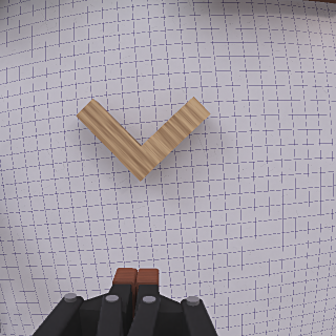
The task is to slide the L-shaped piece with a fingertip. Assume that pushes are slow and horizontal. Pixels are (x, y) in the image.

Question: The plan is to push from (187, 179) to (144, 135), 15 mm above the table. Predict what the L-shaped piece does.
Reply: It slides along with almost no turn.
